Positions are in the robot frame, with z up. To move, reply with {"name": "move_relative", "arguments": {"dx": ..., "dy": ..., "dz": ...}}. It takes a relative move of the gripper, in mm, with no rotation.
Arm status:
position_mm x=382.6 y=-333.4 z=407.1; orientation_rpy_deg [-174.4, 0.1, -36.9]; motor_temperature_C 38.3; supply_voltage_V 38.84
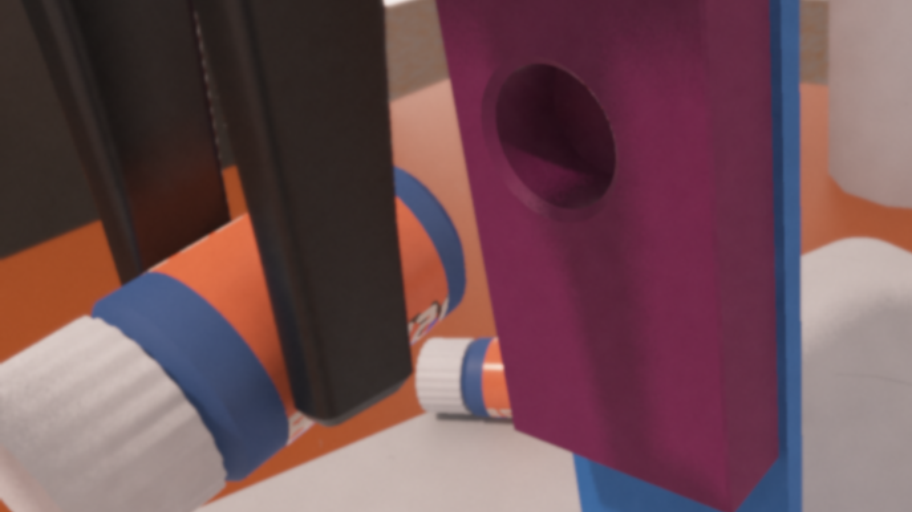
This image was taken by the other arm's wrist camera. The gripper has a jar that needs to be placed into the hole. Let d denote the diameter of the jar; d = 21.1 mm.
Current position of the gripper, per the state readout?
x=382.6 y=-333.4 z=407.1
